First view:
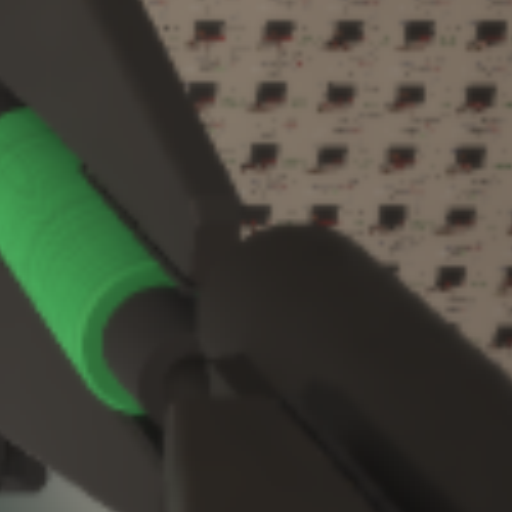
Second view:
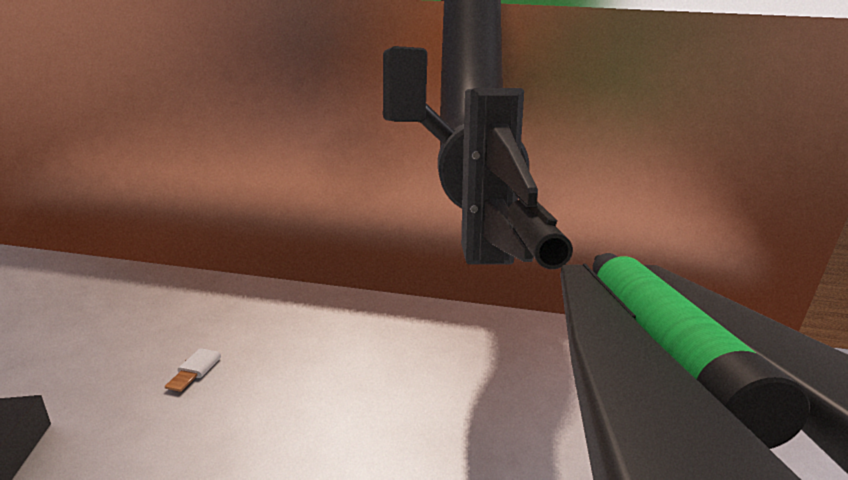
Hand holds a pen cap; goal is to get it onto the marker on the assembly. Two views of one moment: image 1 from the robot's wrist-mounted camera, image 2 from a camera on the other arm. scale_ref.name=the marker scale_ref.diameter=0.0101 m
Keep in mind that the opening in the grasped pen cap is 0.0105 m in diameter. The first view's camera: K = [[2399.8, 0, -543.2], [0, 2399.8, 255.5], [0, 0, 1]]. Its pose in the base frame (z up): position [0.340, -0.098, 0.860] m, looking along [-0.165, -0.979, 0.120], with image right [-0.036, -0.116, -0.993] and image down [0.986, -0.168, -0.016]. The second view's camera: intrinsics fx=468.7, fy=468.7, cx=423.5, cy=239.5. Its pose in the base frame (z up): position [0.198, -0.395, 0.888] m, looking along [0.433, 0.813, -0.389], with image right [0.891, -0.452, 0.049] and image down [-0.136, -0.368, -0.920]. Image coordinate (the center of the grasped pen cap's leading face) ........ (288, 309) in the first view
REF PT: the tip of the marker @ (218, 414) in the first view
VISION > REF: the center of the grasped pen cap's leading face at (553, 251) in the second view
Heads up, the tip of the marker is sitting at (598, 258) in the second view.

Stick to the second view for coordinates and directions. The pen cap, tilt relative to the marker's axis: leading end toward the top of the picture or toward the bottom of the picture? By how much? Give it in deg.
0°
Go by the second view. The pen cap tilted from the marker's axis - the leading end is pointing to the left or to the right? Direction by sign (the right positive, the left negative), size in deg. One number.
0
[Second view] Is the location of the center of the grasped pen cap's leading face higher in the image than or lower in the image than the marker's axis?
Lower
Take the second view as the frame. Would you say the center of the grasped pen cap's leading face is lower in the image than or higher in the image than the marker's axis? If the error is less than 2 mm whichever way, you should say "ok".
ok
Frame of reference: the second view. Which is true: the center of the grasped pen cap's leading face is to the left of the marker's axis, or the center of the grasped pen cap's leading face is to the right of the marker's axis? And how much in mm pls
Left, 12 mm
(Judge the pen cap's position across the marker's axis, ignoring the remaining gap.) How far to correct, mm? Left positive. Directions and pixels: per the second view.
-12 mm
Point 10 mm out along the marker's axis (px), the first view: (255, 462)
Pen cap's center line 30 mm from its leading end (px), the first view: (438, 464)
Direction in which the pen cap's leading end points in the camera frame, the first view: [0.02, -0.30, 0.95]
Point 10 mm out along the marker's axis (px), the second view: (588, 249)
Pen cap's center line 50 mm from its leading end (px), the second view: (525, 217)
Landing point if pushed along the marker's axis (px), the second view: (561, 261)
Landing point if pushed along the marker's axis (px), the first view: (248, 267)
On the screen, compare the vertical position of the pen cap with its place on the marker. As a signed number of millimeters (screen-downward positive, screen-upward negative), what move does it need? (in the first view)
+12 mm
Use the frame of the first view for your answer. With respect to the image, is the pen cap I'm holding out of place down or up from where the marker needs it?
up
